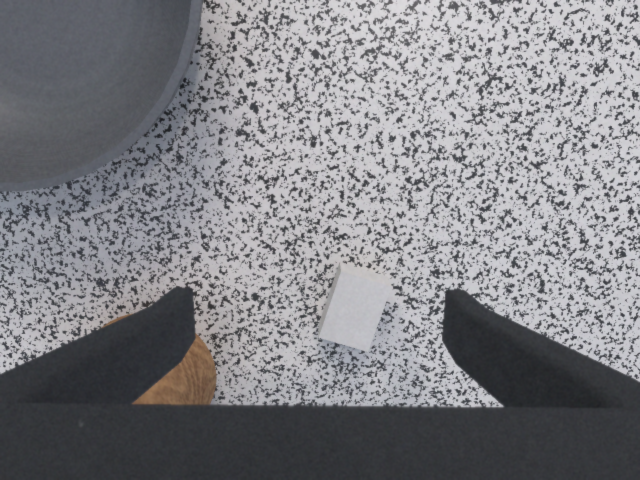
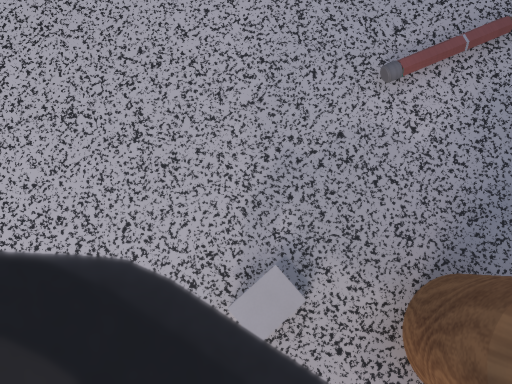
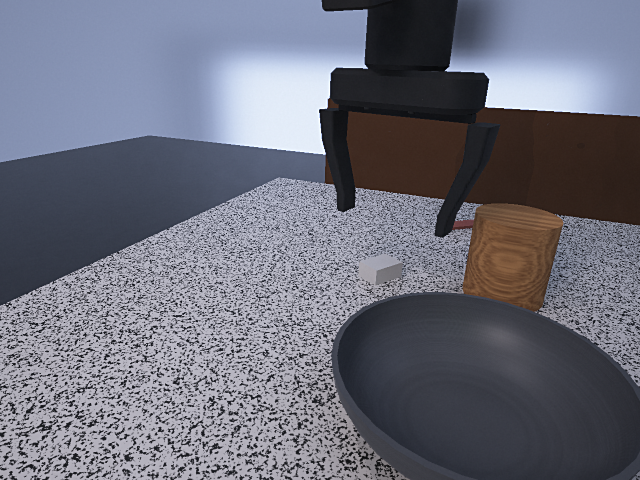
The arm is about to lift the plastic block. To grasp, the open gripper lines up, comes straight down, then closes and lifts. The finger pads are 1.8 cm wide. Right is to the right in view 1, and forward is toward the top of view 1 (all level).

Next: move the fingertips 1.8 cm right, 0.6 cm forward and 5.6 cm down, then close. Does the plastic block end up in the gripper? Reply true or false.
false

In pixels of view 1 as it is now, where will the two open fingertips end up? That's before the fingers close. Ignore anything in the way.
(269, 251) and (453, 252)

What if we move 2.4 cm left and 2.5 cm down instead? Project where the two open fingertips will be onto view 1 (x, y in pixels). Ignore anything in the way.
(146, 288) and (361, 290)

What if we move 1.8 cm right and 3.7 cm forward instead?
(247, 197) and (511, 199)

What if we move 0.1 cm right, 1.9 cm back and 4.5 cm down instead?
(226, 315) and (415, 317)

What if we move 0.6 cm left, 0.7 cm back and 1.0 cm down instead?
(185, 322) and (417, 324)
